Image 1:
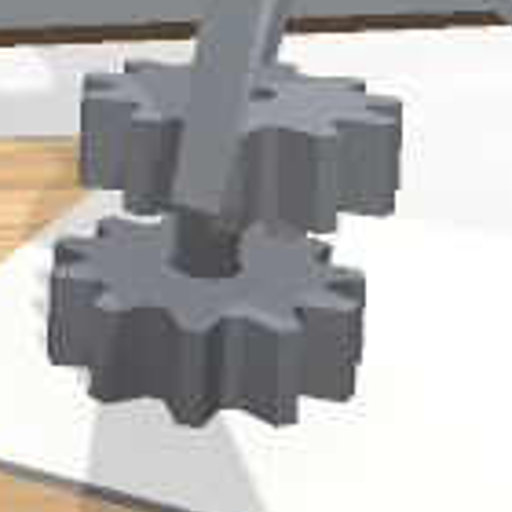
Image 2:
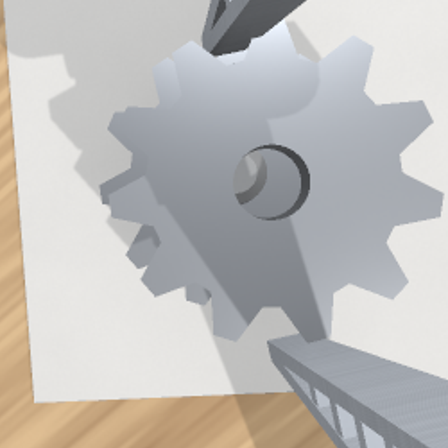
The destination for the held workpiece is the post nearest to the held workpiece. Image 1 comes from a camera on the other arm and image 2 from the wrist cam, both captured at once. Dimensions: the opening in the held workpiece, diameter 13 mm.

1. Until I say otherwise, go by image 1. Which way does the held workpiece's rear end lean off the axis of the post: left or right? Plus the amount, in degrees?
0 degrees

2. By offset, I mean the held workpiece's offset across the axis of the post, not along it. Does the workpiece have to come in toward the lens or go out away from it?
out

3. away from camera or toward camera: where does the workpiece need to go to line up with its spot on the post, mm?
away from camera, 4 mm

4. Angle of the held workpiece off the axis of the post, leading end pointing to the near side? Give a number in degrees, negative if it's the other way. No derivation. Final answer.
0
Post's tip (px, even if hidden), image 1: (210, 171)
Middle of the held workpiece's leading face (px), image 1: (235, 178)
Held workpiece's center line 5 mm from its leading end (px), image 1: (236, 149)
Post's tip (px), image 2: (236, 172)
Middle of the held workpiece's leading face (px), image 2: (265, 183)
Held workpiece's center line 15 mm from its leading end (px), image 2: (271, 182)
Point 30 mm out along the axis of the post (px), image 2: (243, 168)
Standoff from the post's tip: 0.0 cm
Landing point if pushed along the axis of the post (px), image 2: (265, 183)
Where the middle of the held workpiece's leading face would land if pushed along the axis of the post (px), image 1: (235, 179)
